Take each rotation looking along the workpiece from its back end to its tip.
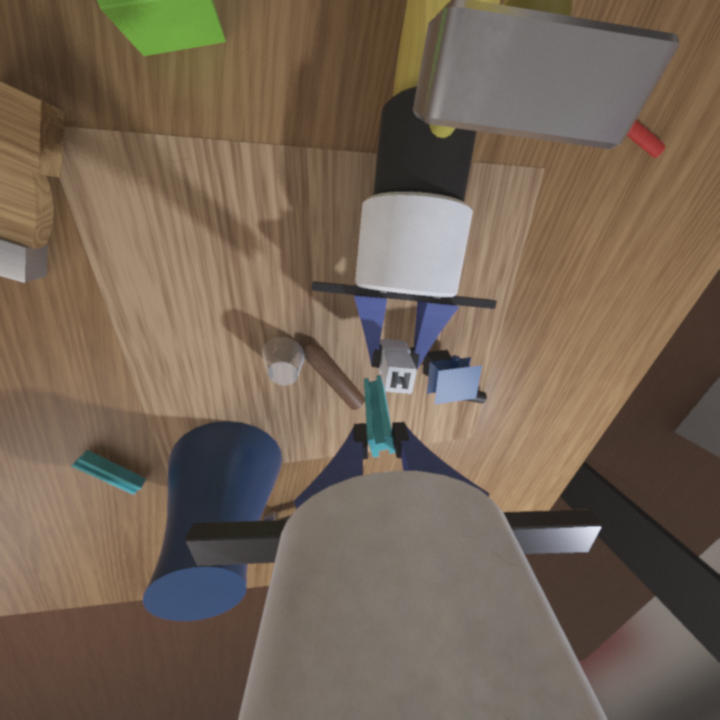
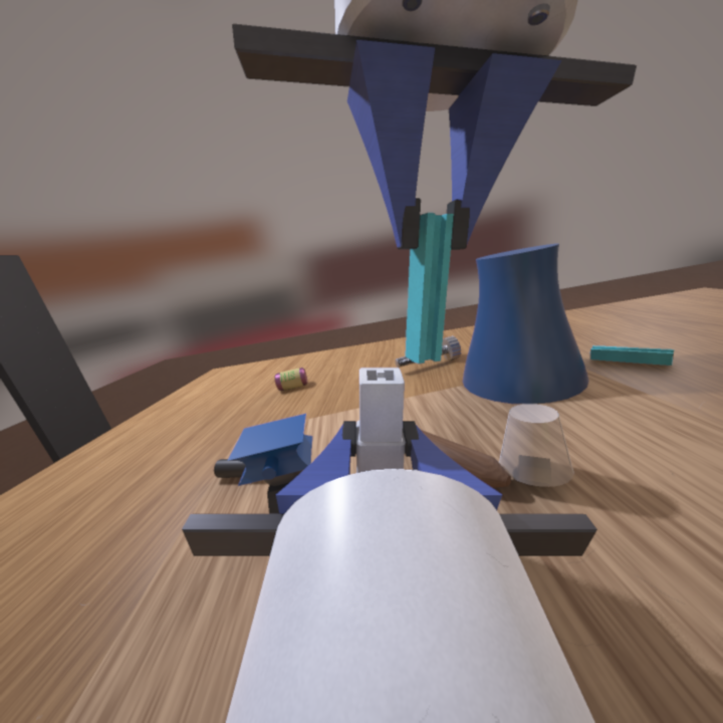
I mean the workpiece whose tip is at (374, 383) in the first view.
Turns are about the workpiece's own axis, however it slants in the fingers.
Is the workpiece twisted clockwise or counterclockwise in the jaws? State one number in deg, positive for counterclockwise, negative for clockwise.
13.3
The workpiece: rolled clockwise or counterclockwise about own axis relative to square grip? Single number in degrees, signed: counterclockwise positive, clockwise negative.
13.3
